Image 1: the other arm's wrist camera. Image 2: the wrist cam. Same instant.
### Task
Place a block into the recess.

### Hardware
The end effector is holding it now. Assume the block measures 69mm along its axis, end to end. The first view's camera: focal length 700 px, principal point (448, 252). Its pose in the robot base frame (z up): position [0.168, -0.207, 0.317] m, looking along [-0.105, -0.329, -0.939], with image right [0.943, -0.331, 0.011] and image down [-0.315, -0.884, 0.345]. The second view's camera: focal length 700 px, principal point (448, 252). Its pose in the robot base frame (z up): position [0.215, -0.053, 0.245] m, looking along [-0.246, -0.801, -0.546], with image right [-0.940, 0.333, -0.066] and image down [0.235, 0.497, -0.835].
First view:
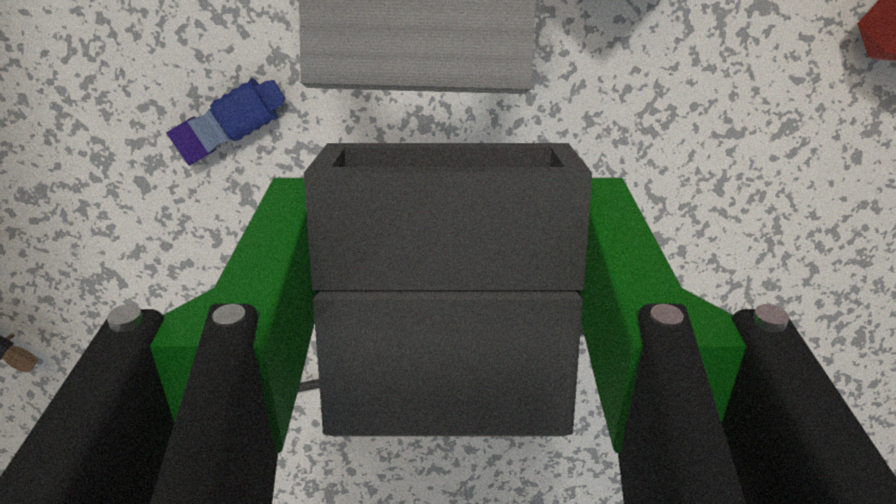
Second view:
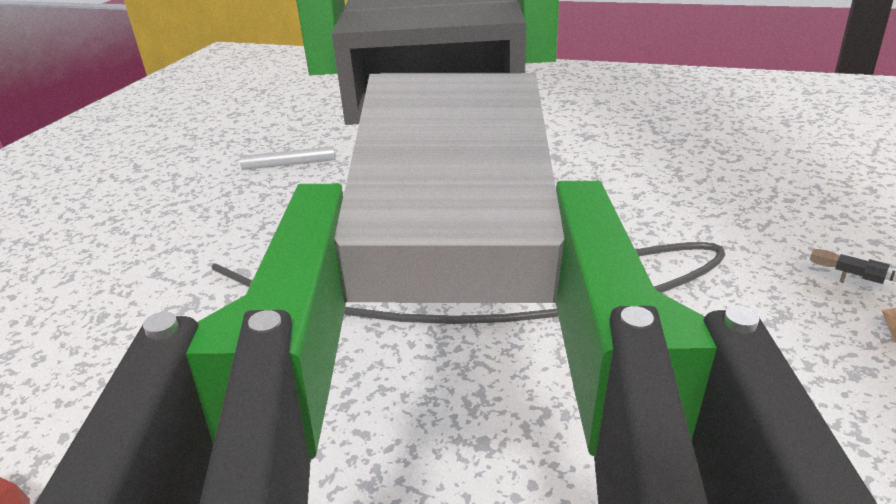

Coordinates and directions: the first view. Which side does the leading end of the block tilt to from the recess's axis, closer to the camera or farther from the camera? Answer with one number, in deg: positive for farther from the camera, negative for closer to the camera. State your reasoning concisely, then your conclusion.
If it were straight, the block would be seen about 83° from end-on
It's seen about 90° from end-on
Its tail end leans 90 - 83 = 7° farther from the camera, so its leading end points closer to the camera
Final answer: -7
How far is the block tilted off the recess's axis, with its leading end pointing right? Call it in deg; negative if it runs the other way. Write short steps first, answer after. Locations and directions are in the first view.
Leading end at (418, 91)
10 mm back along its center line: (419, 38)
If it were straight, that would be at (418, 38)
The difference has a component of 1.5 px right
At about 5.16 px/mm, that's 1.5 / 5.16 = 0.3 mm
Its tail end leans asin(0.3 / 10) = 2° that way, so its leading end points left
Final answer: -2
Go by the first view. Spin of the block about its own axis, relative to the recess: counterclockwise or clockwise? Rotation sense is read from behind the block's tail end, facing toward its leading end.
Clockwise
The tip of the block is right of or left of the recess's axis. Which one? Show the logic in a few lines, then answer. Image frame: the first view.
Leading end at (418, 91), recess at (448, 156)
Gap along the axis ≈ 12.5 mm
Pushed straight in, it lands at (419, 153)
Its miss has a component of 28.1 px left
Scale that way ≈ 4.95 px/mm
Offset = 28.1 / 4.95 = 5.7 mm
Final answer: Left
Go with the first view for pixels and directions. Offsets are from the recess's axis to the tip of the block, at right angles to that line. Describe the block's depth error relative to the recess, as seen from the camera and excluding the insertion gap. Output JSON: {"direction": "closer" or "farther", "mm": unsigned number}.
{"direction": "farther", "mm": 3.1}
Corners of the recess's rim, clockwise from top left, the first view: (344, 147), (551, 147), (564, 166), (331, 166)
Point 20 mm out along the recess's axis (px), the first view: (448, 52)
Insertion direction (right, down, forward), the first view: [0.00, 0.94, 0.35]
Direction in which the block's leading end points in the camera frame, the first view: [-0.03, 0.98, 0.22]
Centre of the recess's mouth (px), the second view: (431, 75)
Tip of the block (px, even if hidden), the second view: (453, 101)
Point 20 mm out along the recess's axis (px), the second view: (430, 101)
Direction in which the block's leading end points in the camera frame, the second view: [0.02, -0.66, 0.76]
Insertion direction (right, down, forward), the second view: [0.00, -0.54, 0.84]
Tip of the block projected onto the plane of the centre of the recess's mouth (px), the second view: (452, 85)
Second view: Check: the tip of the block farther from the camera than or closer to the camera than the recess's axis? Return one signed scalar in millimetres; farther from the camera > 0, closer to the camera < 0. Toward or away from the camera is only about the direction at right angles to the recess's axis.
2.6
